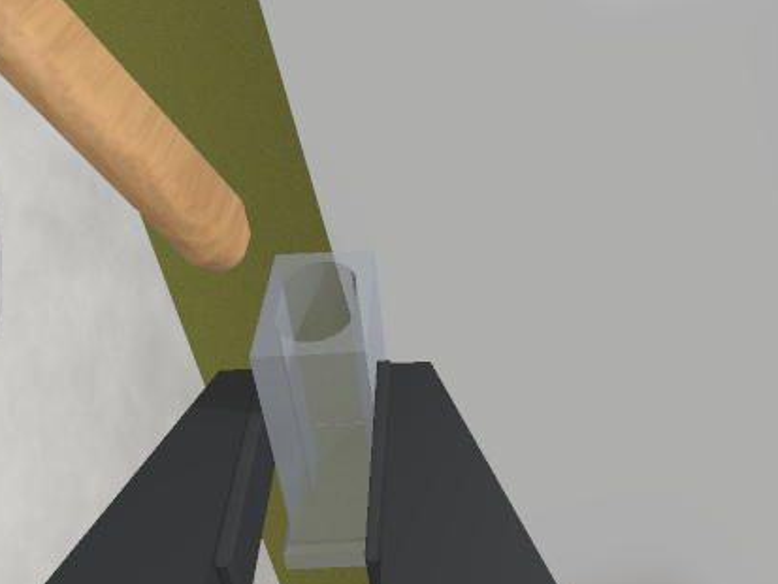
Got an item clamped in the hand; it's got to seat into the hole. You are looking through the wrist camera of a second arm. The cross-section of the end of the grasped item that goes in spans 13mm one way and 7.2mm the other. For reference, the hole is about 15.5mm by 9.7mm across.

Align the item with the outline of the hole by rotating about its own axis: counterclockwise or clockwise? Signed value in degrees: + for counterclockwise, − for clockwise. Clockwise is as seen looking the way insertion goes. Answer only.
1.2
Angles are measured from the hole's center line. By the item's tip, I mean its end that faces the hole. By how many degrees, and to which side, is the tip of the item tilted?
26.4° to the right
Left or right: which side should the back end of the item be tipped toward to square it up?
Right
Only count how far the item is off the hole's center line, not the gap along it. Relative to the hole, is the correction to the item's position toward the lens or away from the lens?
Toward the lens
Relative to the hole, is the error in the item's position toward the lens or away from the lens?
Away from the lens
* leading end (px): x=235, y=250
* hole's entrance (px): x=316, y=299
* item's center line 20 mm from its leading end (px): x=135, y=144
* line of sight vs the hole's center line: 50.2°
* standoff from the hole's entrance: 1 mm
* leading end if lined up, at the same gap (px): x=315, y=291
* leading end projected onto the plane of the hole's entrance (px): x=236, y=257
